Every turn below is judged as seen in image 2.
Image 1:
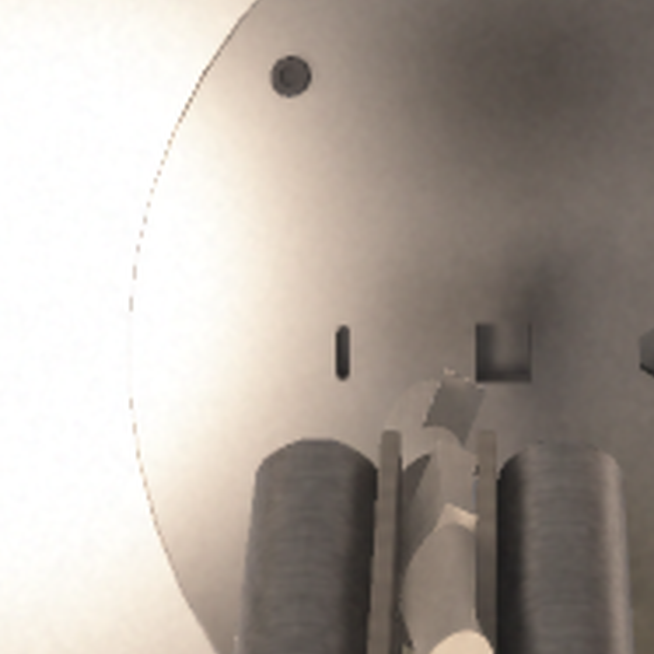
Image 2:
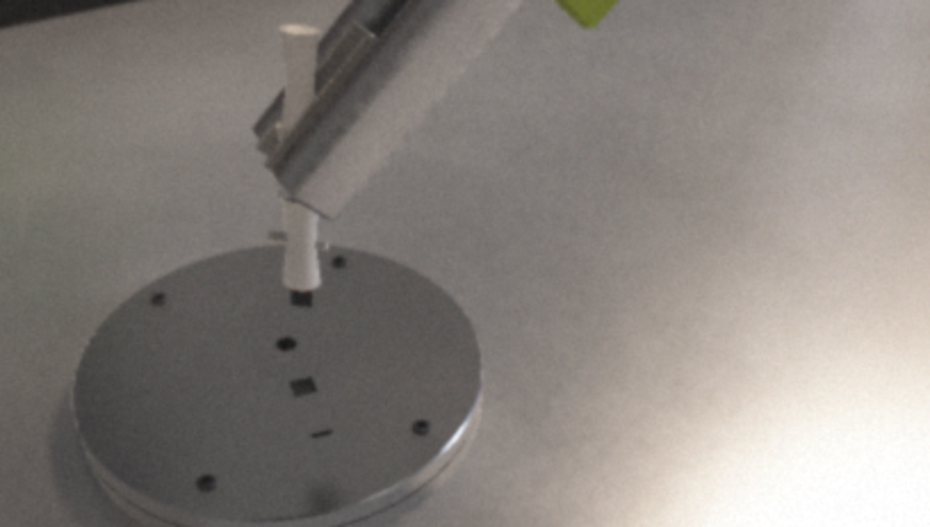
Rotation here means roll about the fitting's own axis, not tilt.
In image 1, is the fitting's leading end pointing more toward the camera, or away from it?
Away

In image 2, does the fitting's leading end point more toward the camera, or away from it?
Away

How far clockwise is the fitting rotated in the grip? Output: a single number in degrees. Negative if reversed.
24.2
